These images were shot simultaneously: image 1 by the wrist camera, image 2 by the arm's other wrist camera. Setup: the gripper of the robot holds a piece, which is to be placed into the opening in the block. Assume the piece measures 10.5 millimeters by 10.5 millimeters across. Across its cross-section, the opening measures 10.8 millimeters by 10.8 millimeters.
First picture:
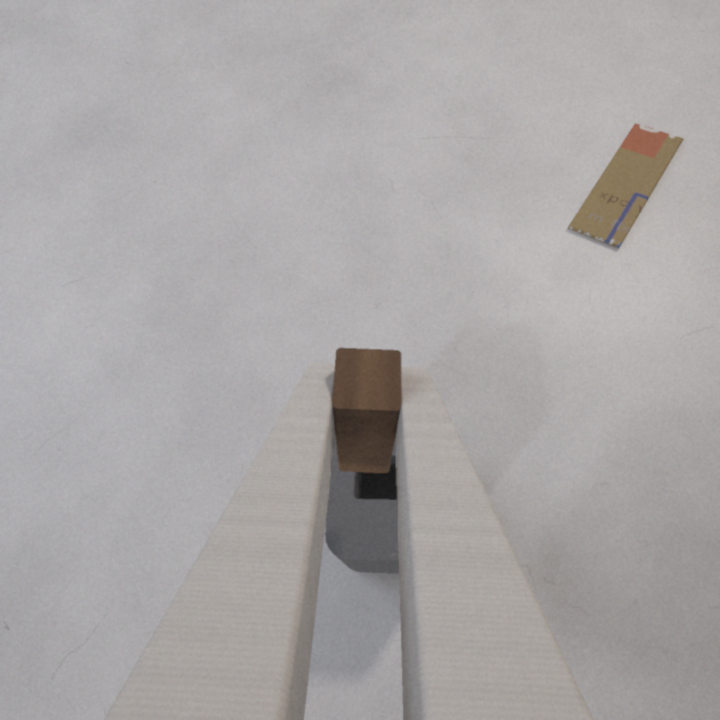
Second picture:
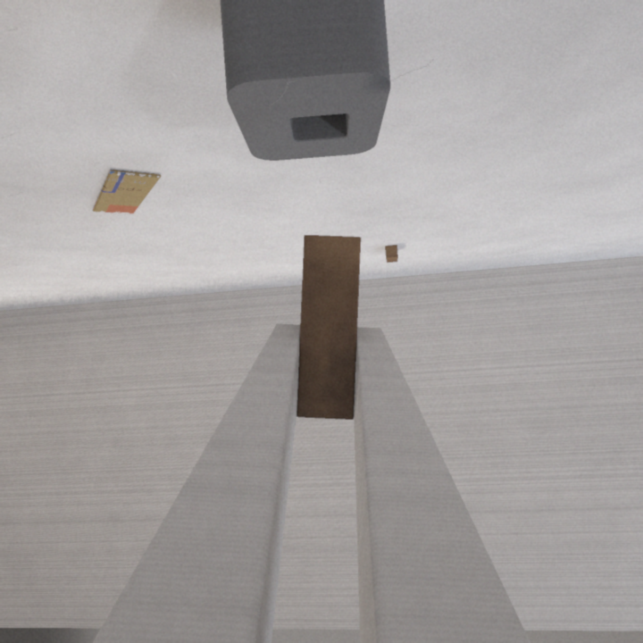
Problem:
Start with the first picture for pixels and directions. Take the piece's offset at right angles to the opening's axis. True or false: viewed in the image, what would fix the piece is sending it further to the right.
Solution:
True
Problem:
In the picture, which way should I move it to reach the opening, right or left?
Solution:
right
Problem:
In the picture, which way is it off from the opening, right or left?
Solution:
left
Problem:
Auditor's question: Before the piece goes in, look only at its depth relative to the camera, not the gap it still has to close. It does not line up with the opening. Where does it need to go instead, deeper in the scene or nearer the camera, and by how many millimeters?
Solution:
Nearer the camera, 1 mm
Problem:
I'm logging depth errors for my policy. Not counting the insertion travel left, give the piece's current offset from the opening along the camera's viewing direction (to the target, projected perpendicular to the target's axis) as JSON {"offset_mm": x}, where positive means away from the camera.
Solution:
{"offset_mm": 1}
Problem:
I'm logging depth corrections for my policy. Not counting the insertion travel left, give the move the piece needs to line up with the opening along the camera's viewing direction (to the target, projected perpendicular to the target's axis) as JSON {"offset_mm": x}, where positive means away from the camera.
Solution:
{"offset_mm": -1}
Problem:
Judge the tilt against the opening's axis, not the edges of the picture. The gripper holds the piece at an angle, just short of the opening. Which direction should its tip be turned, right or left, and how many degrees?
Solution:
Right, 6 degrees
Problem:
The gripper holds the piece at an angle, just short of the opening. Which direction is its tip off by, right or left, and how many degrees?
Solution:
Left, 6 degrees
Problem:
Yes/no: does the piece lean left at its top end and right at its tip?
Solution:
no
